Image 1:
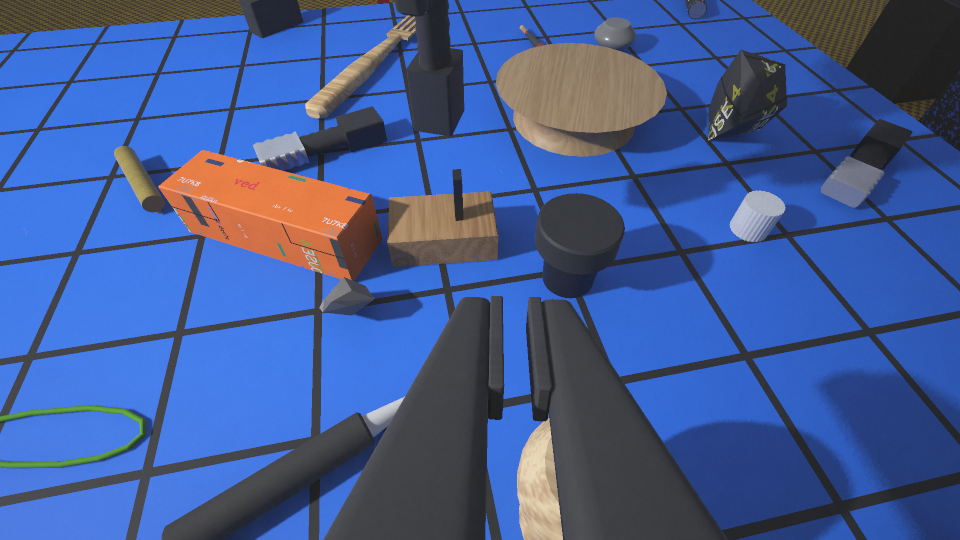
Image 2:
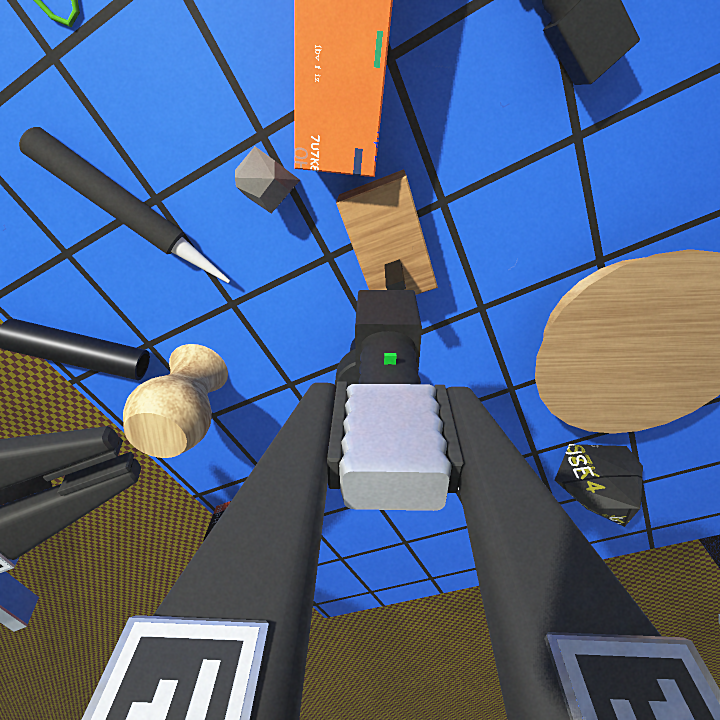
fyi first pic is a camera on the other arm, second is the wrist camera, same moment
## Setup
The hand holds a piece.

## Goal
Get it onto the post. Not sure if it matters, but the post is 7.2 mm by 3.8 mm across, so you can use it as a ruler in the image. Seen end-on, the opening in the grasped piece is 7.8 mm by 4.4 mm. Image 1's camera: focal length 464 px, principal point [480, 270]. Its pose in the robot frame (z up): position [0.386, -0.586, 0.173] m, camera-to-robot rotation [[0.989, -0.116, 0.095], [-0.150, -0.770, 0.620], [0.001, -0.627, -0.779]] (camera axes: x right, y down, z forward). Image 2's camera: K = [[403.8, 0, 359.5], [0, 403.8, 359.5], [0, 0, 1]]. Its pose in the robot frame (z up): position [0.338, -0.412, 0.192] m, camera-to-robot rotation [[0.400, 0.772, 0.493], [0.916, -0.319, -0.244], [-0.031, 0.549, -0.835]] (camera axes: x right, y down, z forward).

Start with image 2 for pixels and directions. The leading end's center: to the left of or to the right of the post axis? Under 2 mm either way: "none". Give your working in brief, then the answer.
Leading end at [385, 310], post at [395, 287]
Gap along the axis ≈ 28.9 mm
Pushed straight on, it lands at [384, 277]
Its miss has a component of 10.7 px to the left
Scale that way ≈ 2.57 px/mm
Offset = 10.7 / 2.57 = 4.2 mm
Answer: Left
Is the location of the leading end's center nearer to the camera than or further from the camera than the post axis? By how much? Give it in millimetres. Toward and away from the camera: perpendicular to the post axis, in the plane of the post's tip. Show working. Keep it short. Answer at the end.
Image 2: leading end at [385, 310], post at [395, 287]
Image 1: leading end at [439, 120], post at [457, 174]
Let g be the gap along the axis, d the offset away from image 2's camera, and s the offset to the right in image 2
s ≈ -4.2 mm
In image 2 it looks 6.9 mm out along the axis: 0.4 g + 0.92 d + 0.03 s = 6.9
In image 1 it looks 20.3 mm out along the axis: 0.77 g - 0.13 d + 0.62 s = 20.3
Solving: g = 28.9 mm, d = -4.9 mm
Answer: 4.9 mm nearer
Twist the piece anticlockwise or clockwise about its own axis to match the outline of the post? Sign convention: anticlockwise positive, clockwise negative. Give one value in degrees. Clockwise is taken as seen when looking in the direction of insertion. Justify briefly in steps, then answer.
Across its leading end, its midline runs from [358, 310] to [413, 310]
Matched to the post, that would run from [359, 318] to [412, 302]
So it's rolled about 19° clockwise
Answer: 19
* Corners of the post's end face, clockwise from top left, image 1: [452, 169], [460, 168], [462, 179], [453, 180]
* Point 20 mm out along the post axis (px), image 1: [455, 134]
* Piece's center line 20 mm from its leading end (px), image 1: [435, 69]
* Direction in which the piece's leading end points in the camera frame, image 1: [0.00, 0.63, 0.78]
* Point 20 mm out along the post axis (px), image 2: [398, 310]
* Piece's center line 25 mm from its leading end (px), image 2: [387, 350]
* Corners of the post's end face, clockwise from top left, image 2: [385, 286], [403, 280], [406, 289], [388, 294]
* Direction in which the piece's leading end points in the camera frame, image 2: [0.03, -0.55, 0.83]
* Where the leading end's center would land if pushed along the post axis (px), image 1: [444, 179]
